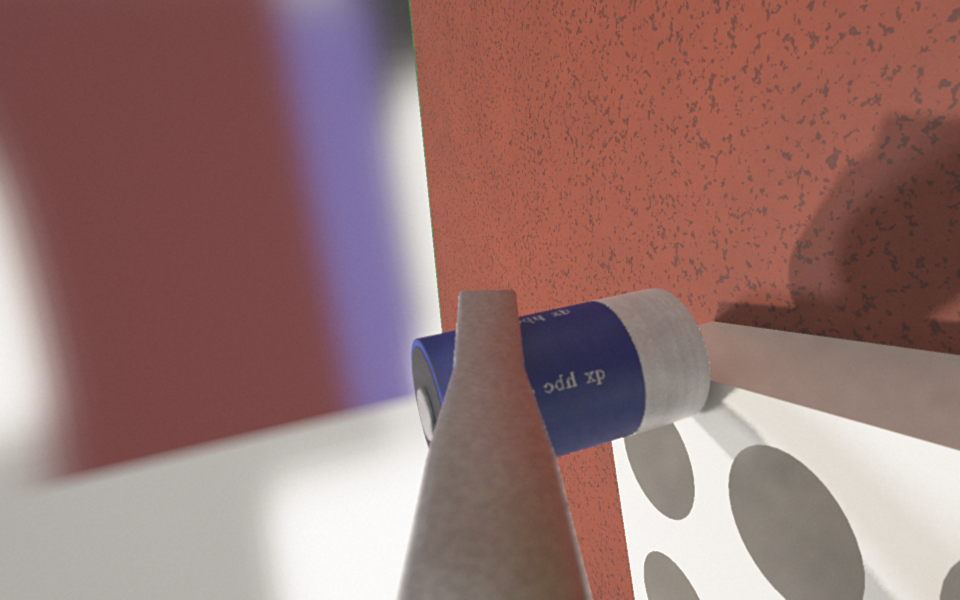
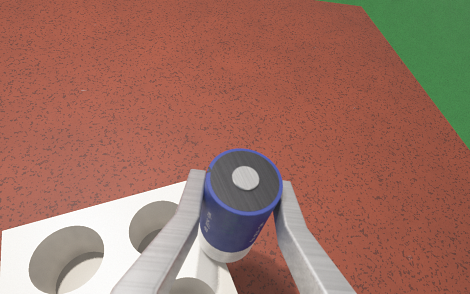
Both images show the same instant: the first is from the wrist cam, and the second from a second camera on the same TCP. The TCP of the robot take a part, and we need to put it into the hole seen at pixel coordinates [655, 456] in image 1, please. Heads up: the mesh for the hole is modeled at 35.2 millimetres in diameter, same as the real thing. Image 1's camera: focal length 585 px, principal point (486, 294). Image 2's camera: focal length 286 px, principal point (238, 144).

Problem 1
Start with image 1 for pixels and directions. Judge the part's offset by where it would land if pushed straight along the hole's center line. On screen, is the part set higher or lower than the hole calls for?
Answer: higher

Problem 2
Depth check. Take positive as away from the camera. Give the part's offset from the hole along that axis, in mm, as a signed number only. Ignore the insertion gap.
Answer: -29.1

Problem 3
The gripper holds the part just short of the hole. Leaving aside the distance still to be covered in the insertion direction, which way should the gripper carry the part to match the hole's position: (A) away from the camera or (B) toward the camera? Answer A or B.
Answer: A
